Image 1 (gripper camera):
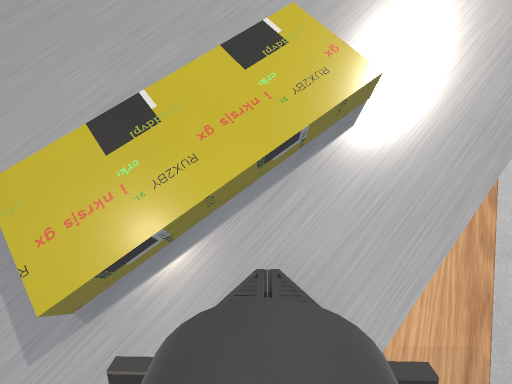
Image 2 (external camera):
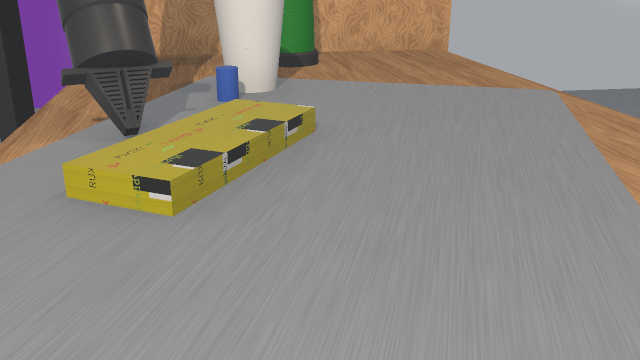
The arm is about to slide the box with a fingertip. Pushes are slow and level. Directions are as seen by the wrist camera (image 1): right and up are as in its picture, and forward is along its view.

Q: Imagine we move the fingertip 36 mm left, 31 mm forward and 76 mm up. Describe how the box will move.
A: It slides along with almost no turn.

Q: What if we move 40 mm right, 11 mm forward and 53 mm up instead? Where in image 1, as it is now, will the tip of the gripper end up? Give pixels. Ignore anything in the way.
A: [339, 179]
